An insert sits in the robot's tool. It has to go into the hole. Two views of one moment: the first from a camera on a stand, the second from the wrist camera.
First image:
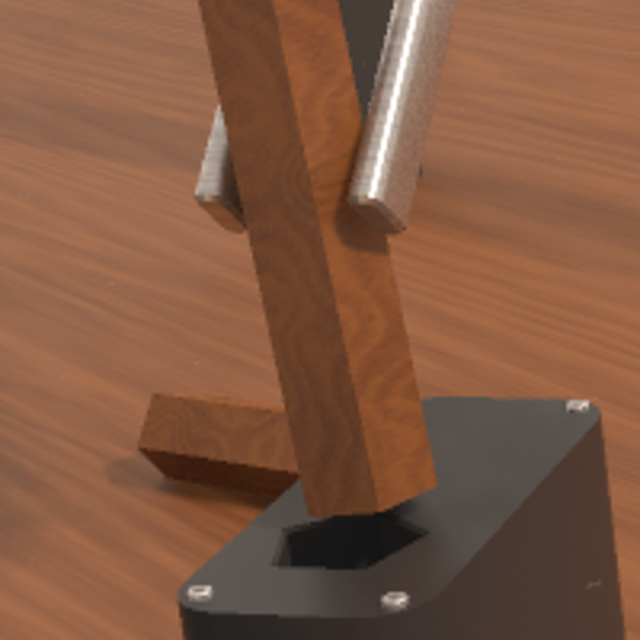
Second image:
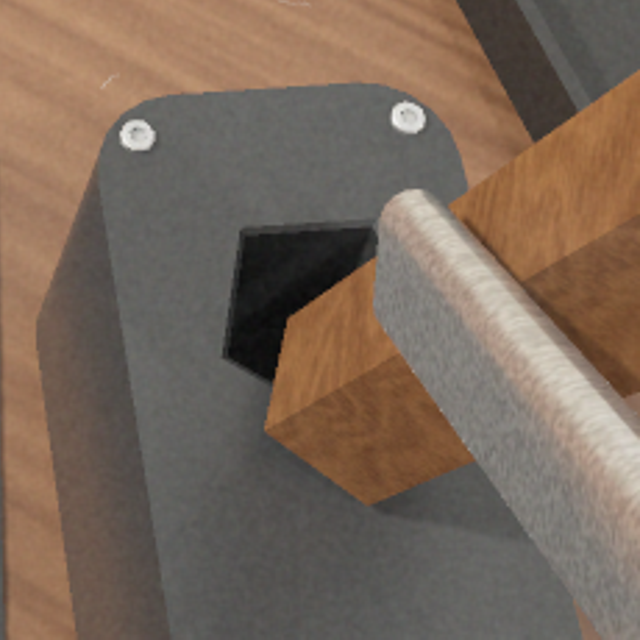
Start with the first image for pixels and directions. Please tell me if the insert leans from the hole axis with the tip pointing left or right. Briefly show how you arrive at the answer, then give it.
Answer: Tip at (370, 496)
50 mm back along its center line: (308, 203)
If it were straight, that would be at (332, 206)
The difference has a component of 22.4 px left
At about 6.22 px/mm, that's 22.4 / 6.22 = 3.6 mm
Its top leans asin(3.6 / 50) = 4° that way, so its tip points right
Final answer: right

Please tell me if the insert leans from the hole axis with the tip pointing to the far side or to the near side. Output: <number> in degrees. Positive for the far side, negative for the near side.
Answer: -6

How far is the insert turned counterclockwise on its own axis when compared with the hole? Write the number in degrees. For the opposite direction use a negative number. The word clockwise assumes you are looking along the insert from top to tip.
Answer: -4

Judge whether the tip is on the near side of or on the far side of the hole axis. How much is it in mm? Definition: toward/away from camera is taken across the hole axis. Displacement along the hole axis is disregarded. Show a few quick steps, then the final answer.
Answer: The first image: tip at (370, 496), hole at (345, 540)
The second image: tip at (354, 401), hole at (328, 314)
Let g be the gap along the axis, d the offset away from the first image's camera, and s the offset to the right in the first image
s ≈ 5.0 mm
In the first image it looks 6.5 mm out along the axis: 0.93 g + 0.36 d = 6.5
In the second image it looks 8.0 mm across the axis (right is positive): 0.95 d - 0.31 s = 8.0
Solving: g = 3.1 mm, d = 10.1 mm
Final answer: 10.1 mm to the far side

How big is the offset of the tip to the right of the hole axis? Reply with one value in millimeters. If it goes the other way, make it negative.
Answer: +5.0
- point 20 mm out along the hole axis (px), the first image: (329, 424)
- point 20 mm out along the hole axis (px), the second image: (374, 256)
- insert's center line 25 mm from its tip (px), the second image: (449, 349)
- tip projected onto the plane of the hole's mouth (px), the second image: (347, 409)
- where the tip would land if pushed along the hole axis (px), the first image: (372, 514)
